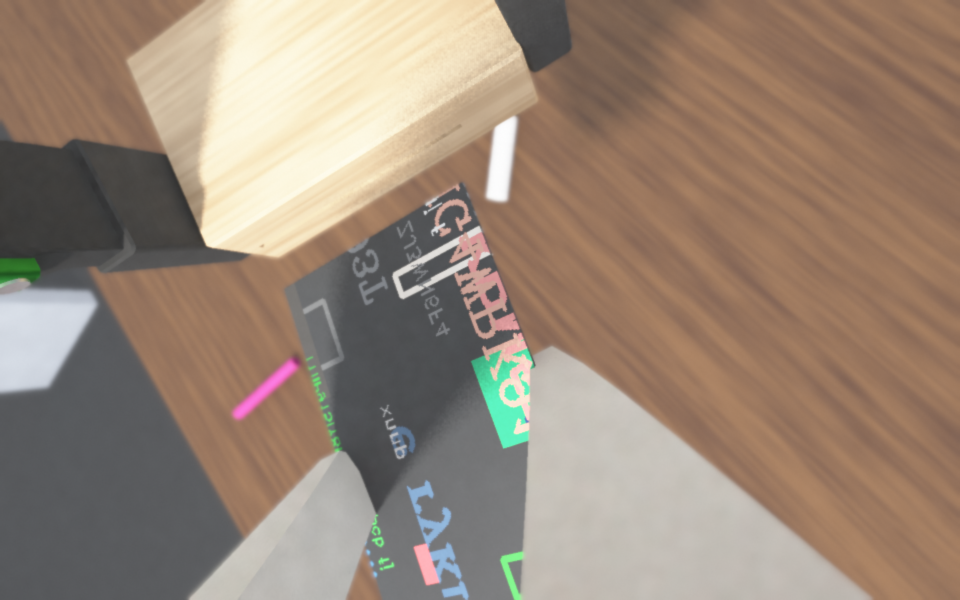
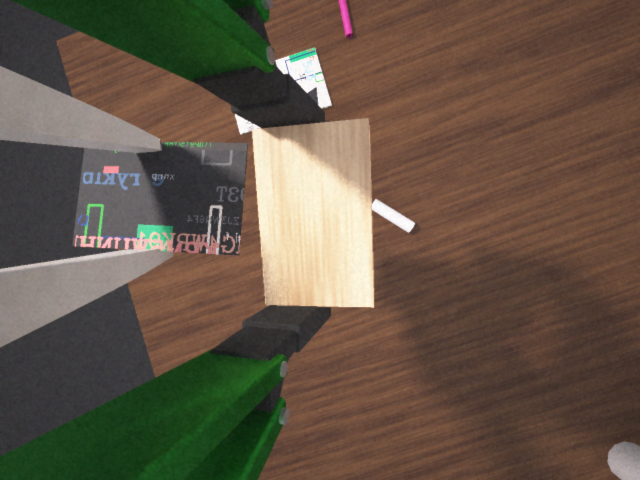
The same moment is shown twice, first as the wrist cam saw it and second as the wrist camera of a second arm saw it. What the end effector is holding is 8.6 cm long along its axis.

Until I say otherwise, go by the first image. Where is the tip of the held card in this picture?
(365, 240)
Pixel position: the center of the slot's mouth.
(356, 189)
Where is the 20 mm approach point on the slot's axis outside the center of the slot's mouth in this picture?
(394, 267)
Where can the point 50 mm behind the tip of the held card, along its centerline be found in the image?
(441, 457)
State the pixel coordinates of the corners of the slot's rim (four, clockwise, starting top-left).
(260, 245), (457, 125), (460, 127), (265, 246)
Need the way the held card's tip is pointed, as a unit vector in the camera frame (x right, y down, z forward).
[-0.35, -0.92, 0.17]
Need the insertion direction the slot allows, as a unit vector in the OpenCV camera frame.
[-0.44, -0.89, 0.12]
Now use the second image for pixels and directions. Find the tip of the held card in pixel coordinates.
(243, 198)
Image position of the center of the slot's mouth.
(267, 204)
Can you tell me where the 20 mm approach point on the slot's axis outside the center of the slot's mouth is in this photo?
(228, 206)
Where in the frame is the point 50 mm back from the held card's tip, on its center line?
(145, 195)
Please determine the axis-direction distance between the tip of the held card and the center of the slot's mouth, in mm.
11.5 mm
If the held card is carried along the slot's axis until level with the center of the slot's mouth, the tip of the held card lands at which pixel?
(266, 197)
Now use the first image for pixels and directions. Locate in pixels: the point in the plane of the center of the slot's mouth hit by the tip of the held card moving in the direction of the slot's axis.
(343, 195)
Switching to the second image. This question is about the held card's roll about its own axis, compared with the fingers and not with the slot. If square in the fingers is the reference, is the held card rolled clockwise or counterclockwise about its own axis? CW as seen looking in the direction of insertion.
counterclockwise
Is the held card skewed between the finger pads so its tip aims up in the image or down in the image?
down
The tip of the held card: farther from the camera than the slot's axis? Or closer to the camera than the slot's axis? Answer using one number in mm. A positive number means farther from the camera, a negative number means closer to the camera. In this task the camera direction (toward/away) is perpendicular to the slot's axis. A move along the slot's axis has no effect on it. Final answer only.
-0.7
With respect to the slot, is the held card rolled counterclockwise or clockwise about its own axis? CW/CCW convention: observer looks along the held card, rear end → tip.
counterclockwise
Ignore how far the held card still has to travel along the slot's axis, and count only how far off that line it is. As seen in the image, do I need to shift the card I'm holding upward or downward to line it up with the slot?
downward
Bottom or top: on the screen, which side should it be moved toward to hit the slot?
bottom
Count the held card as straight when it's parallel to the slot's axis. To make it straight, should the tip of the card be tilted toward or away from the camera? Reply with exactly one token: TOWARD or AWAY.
TOWARD
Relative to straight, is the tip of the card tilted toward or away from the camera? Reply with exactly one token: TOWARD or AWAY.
AWAY
